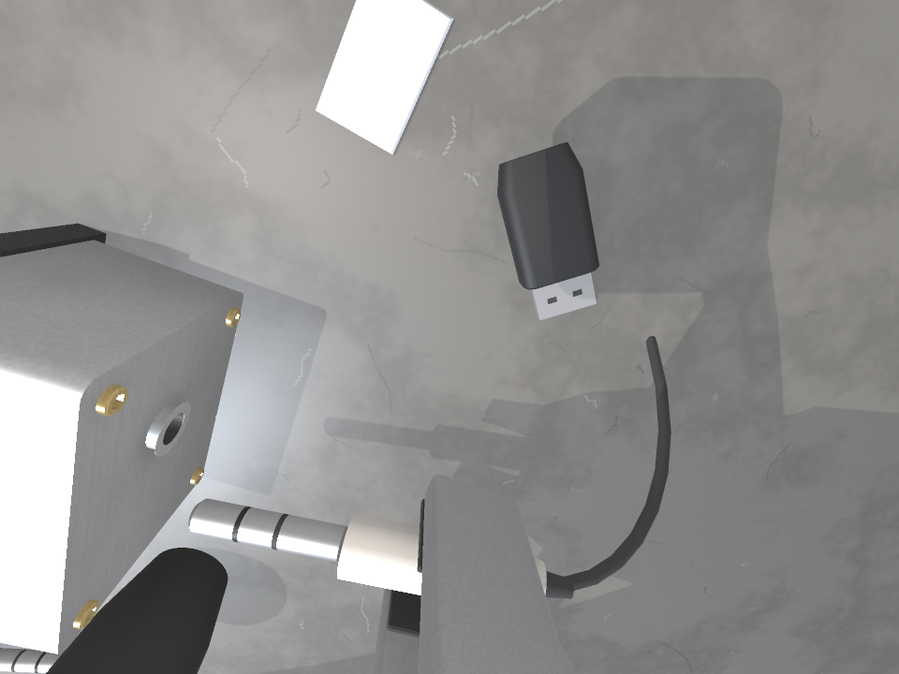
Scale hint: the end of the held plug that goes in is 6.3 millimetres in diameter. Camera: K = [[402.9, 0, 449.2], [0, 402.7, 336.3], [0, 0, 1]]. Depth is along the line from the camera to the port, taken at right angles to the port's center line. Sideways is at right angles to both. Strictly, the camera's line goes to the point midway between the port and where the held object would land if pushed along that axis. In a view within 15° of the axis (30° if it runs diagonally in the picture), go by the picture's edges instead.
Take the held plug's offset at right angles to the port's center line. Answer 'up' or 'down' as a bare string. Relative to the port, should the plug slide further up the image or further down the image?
up
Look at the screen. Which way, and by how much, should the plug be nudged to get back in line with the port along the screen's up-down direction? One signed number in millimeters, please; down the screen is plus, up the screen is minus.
-14 mm
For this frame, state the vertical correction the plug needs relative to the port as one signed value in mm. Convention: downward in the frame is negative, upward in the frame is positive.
+14 mm
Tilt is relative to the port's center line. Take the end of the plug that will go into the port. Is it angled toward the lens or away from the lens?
Away from the lens
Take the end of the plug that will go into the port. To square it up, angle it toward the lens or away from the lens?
Toward the lens
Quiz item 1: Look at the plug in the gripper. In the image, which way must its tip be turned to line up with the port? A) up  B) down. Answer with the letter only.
A
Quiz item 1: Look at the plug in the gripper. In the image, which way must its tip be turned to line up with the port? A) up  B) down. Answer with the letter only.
A
